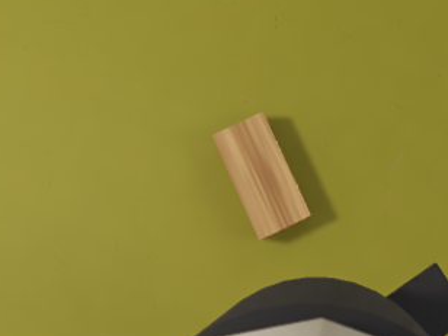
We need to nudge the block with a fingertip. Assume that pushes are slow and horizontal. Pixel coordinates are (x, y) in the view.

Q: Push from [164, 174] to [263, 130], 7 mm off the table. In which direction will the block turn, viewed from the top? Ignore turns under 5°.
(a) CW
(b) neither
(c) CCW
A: a
